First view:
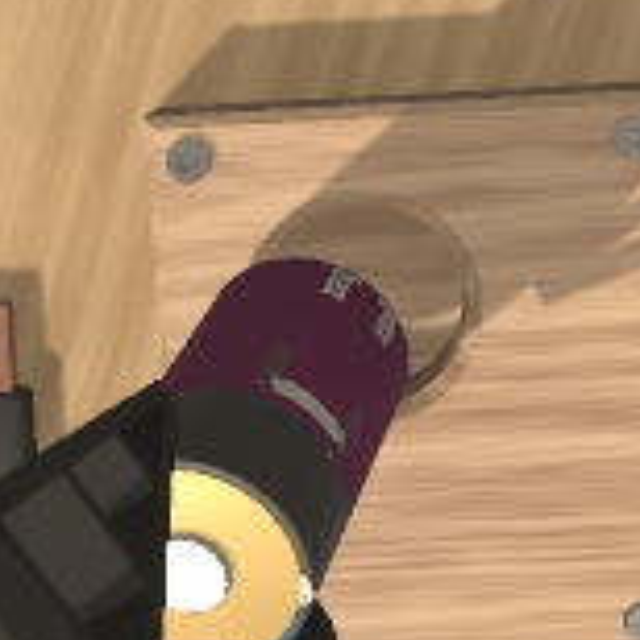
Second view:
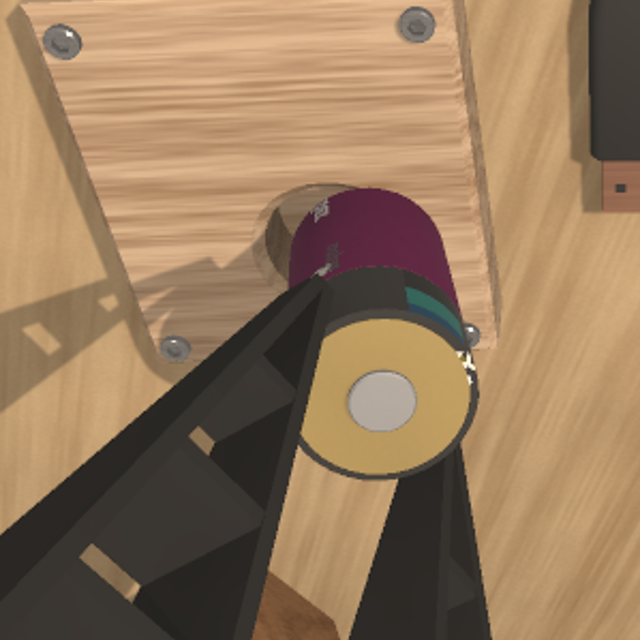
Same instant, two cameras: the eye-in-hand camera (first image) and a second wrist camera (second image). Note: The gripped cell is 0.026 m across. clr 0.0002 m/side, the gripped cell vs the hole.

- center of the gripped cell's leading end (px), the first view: (306, 352)
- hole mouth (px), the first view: (362, 309)
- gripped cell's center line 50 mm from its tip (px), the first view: (188, 570)
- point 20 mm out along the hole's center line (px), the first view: (358, 340)
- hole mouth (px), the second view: (338, 254)
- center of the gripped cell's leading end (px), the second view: (368, 259)
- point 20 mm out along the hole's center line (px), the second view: (319, 328)
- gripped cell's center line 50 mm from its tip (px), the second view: (382, 399)
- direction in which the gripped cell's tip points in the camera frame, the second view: [-0.21, -0.41, 0.89]
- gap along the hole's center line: 6.9 mm
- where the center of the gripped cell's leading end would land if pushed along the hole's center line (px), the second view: (373, 235)
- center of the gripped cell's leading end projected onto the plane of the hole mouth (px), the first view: (309, 341)
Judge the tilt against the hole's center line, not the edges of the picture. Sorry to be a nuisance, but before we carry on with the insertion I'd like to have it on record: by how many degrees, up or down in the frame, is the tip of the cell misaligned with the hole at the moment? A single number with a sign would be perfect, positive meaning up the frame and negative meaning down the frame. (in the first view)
+14.9°
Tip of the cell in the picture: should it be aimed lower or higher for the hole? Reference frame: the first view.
lower
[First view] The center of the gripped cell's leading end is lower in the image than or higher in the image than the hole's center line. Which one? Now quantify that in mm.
lower, 4.1 mm
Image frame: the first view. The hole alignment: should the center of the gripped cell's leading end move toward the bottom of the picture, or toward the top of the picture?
up
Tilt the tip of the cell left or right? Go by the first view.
Left
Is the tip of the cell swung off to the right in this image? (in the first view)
Yes.
